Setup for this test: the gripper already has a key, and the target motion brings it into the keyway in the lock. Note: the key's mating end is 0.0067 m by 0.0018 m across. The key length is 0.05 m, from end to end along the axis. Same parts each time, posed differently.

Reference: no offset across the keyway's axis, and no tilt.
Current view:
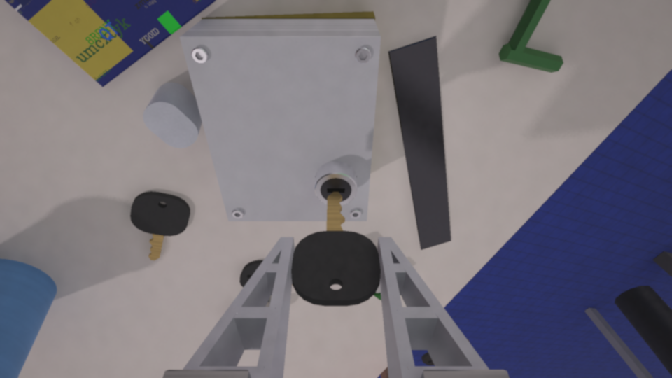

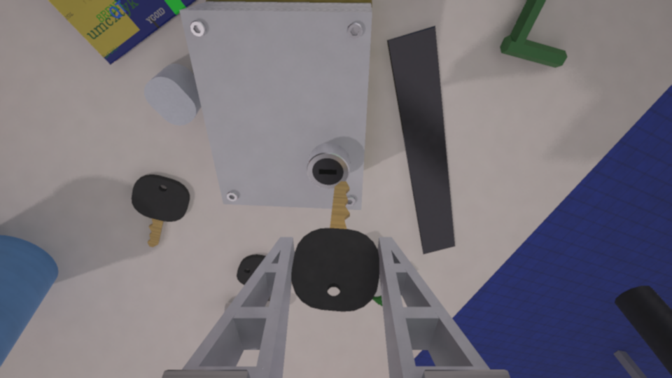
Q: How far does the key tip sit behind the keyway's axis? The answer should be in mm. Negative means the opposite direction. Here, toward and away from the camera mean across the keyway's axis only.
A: 0
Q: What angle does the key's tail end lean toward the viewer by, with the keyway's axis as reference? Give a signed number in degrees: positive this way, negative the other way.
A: -15.7
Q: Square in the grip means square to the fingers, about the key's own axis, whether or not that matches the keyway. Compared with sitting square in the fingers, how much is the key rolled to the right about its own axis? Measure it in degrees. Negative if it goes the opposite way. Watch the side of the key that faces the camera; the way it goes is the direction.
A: 0.3
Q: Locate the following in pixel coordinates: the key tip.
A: [343, 182]
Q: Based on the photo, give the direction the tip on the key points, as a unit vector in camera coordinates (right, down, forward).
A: [0.08, -0.76, 0.64]

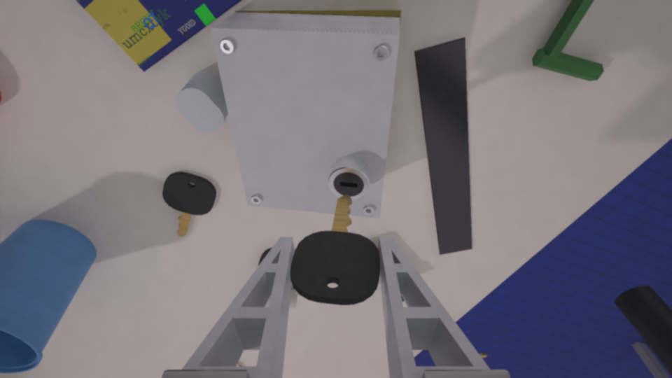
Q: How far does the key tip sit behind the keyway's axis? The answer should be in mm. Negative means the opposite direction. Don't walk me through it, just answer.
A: 1
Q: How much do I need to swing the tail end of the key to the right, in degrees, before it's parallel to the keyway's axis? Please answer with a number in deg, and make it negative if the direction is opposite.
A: -0.9
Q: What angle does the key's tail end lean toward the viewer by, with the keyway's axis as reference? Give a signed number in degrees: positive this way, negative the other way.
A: 3.1
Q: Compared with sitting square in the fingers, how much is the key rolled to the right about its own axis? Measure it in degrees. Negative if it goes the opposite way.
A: 0.6
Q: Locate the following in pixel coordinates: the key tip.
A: [346, 196]
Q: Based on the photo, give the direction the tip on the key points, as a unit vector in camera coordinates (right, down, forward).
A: [0.12, -0.58, 0.81]

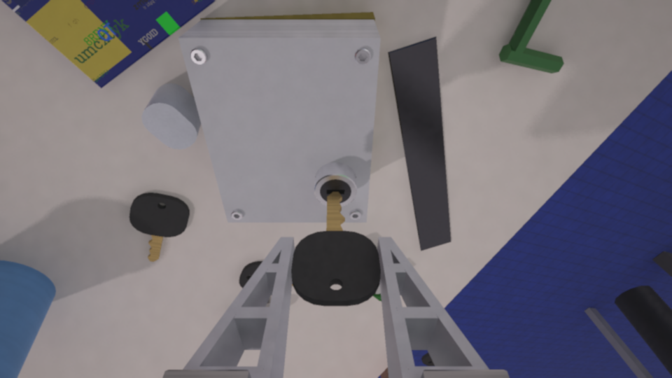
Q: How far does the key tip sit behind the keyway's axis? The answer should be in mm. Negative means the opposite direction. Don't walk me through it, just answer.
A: 0
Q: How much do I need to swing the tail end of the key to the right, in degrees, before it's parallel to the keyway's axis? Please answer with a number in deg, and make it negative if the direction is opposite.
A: -0.1
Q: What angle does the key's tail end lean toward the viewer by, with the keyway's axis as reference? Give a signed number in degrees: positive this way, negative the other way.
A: -0.1
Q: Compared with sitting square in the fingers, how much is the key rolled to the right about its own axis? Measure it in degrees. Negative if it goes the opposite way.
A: 0.0
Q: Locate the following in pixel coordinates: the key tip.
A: [335, 193]
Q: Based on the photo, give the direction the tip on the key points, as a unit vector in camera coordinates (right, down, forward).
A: [0.00, -0.62, 0.78]

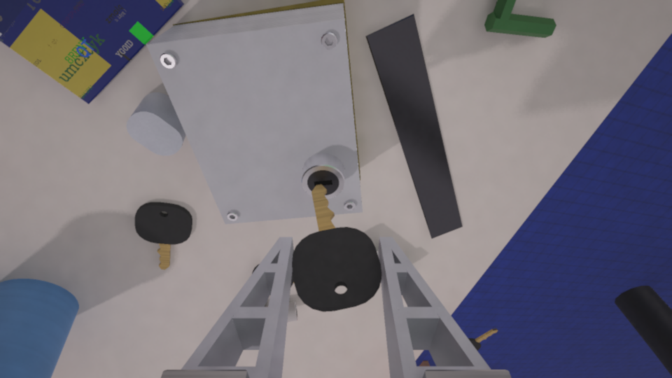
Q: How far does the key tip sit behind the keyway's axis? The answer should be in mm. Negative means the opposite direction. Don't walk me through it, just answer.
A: 0
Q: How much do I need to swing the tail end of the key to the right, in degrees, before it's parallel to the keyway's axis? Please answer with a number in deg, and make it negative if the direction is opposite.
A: -11.2
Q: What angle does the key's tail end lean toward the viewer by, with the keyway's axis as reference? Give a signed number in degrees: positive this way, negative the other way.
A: -7.7
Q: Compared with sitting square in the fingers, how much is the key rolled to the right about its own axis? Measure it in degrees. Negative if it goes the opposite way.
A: -4.1
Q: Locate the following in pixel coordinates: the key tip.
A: [319, 186]
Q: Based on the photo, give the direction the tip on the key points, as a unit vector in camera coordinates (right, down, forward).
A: [-0.18, -0.72, 0.67]

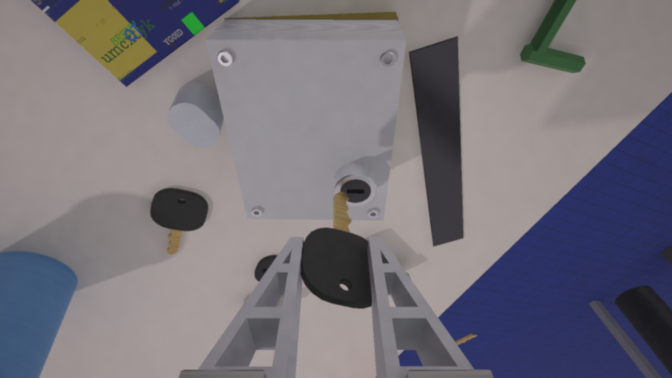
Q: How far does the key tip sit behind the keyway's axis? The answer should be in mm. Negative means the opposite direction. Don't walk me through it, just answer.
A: -1
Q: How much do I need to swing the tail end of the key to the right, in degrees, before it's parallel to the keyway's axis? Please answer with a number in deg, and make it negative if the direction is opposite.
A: -1.1
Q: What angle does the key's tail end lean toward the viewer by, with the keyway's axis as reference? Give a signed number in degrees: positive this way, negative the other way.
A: 1.7
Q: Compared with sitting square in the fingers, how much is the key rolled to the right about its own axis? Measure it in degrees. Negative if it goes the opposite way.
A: 20.5
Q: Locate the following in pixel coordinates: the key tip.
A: [342, 193]
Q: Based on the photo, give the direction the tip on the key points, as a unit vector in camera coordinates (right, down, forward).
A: [0.00, -0.62, 0.78]
